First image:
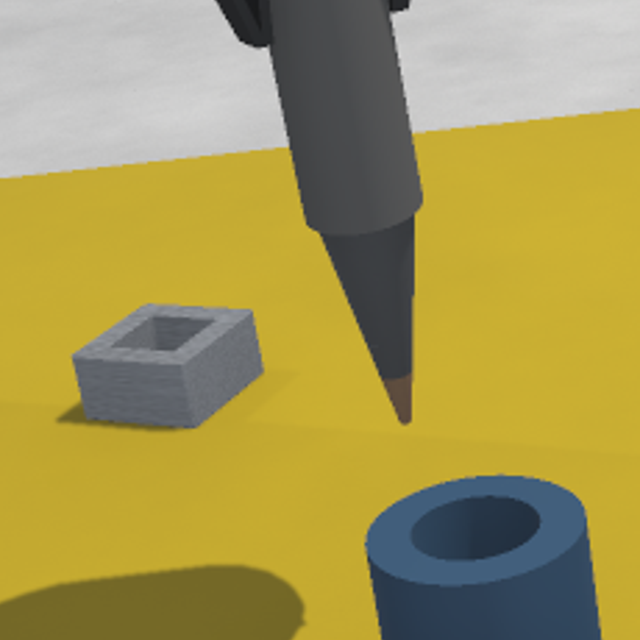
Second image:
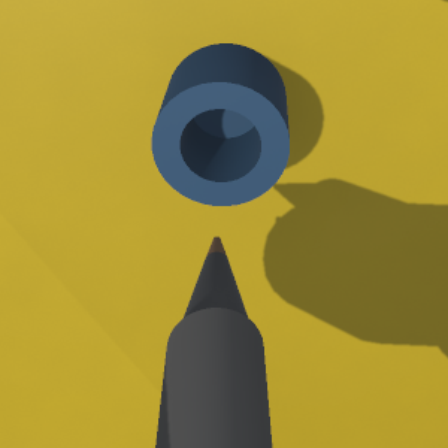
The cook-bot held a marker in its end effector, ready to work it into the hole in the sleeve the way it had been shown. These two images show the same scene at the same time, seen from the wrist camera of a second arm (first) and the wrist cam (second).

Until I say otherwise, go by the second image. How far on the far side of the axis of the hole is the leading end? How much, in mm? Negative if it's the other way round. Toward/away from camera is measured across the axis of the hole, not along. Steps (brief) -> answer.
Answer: The second image: leading end at [216, 239], hole at [220, 146]
The first image: leading end at [405, 422], hole at [475, 527]
Let g be the gap along the axis, d the offset away from the second image's camera, and s the offset to the right in the second image
s ≈ 1.7 mm
In the second image it looks 21.8 mm out along the axis: 0.47 g + 0.88 d - 0.01 s = 21.8
In the first image it looks 17.9 mm out along the axis: 0.88 g + 0.44 d - 0.17 s = 17.9
Solving: g = 11.3 mm, d = 18.8 mm
Final answer: +18.8
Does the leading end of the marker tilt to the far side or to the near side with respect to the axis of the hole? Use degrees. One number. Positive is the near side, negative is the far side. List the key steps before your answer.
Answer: Leading end at [216, 239]
50 mm back along its center line: [214, 404]
If it were straight, that would be at [197, 419]
The difference has a component of 15.2 px to the near side
At about 4.62 px/mm, that's 15.2 / 4.62 = 3.3 mm
Its rear end leans asin(3.3 / 50) = 4° that way, so its leading end points to the far side
Final answer: -4
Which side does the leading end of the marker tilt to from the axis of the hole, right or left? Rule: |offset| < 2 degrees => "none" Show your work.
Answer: Leading end at [216, 239]
50 mm back along its center line: [214, 404]
If it were straight, that would be at [197, 419]
The difference has a component of 15.6 px right
At about 6.02 px/mm, that's 15.6 / 6.02 = 2.6 mm
Its rear end leans asin(2.6 / 50) = 3° that way, so its leading end points left
Final answer: Left
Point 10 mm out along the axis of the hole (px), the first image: [466, 468]
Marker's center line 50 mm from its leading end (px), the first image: [348, 127]
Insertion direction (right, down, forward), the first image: [0.14, 0.91, 0.38]
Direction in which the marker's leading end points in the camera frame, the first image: [0.16, 0.88, 0.45]
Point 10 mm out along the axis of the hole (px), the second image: [218, 166]
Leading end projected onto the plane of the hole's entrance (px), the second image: [219, 213]
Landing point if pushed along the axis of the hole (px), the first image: [416, 485]
